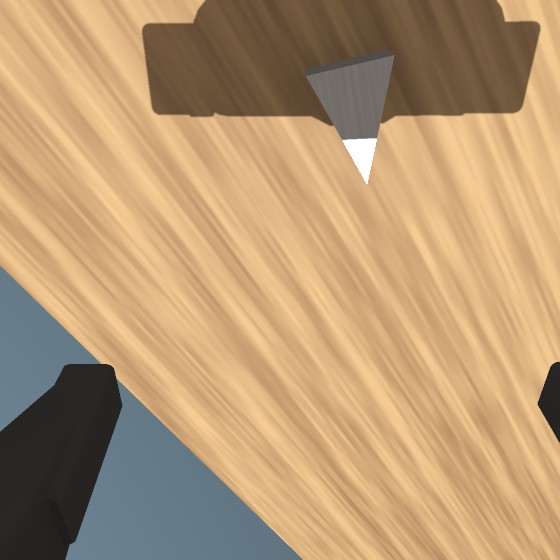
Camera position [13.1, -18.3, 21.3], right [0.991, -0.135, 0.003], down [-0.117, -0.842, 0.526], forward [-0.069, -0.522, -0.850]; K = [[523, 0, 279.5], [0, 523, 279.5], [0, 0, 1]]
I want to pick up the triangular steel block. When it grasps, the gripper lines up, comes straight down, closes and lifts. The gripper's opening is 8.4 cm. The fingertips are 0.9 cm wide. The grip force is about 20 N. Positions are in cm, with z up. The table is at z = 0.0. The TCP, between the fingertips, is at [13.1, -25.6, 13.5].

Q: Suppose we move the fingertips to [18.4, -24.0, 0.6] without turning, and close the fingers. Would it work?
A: No.

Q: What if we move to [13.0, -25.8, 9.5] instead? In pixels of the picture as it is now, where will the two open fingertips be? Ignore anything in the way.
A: [154, 287] and [470, 286]
